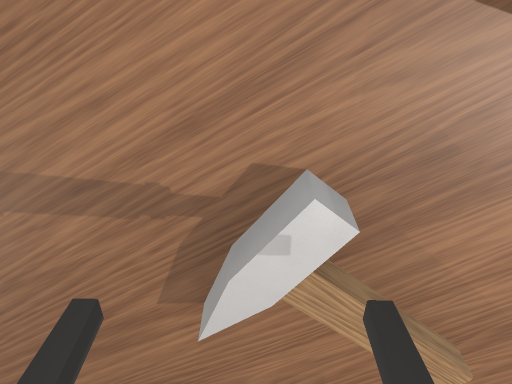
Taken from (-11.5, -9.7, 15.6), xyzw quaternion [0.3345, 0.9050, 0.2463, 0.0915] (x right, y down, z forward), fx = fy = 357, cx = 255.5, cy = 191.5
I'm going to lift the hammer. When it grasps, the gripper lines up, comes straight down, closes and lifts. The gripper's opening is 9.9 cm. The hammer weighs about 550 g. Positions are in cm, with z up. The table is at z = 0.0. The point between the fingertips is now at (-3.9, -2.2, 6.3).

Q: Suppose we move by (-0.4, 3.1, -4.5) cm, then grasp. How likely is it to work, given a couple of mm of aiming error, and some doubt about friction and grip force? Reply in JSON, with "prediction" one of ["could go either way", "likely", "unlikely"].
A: {"prediction": "could go either way"}

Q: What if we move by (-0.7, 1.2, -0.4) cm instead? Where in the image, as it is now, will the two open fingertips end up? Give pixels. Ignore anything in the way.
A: (141, 309) and (394, 310)

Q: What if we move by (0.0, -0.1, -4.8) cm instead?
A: (136, 230) and (338, 232)
